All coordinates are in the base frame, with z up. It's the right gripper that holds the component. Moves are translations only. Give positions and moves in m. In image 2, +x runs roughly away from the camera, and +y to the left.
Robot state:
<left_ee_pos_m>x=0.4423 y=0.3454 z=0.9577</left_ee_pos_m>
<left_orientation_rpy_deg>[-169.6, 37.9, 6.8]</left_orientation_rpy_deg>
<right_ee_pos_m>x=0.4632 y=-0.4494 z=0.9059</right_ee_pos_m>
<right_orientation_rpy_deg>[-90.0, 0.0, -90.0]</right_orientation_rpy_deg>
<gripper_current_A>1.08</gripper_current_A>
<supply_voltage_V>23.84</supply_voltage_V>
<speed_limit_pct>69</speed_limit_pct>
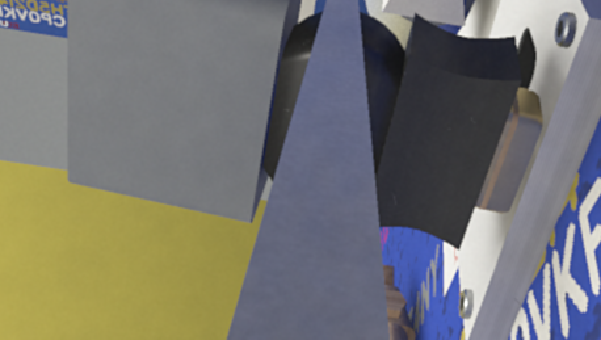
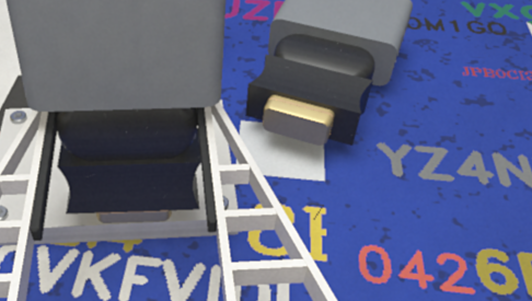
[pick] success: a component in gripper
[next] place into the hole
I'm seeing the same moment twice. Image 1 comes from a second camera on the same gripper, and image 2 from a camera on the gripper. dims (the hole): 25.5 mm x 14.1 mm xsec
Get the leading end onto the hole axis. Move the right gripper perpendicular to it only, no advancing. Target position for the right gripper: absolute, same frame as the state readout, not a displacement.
x=0.4812 y=-0.4503 z=0.9059

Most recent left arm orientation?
[-169.6, 37.9, 6.8]
